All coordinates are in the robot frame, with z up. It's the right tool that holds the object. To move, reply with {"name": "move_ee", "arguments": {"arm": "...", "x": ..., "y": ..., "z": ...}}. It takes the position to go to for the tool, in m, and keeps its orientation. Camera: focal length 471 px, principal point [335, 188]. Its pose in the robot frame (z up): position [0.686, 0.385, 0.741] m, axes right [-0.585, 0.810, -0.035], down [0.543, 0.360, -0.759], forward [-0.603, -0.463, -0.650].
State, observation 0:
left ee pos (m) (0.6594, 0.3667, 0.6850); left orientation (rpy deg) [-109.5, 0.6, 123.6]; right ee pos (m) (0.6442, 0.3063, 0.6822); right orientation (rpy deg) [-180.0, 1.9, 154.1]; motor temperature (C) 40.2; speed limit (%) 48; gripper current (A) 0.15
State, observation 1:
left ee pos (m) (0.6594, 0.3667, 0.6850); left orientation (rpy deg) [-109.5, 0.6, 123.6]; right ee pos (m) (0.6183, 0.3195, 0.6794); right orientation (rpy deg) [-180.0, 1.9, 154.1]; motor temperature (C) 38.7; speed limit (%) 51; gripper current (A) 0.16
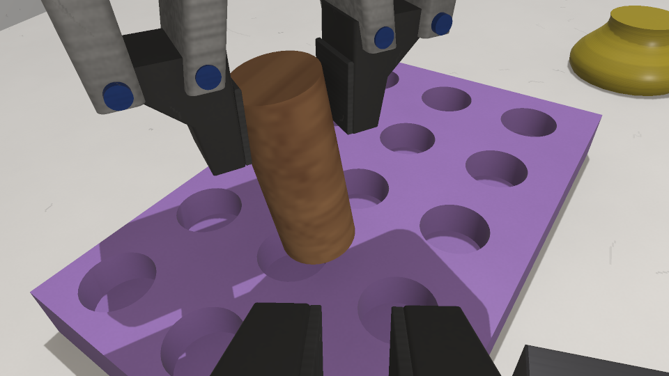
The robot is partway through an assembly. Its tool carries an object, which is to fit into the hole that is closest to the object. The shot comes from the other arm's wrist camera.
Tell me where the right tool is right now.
(0.6183, 0.3195, 0.6794)
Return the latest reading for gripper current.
0.16 A
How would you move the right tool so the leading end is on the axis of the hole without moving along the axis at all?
{"name": "move_ee", "arguments": {"arm": "right", "x": 0.6207, "y": 0.3100, "z": 0.6794}}
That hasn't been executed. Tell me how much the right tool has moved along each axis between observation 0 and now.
(-0.0259, 0.0132, -0.0028)
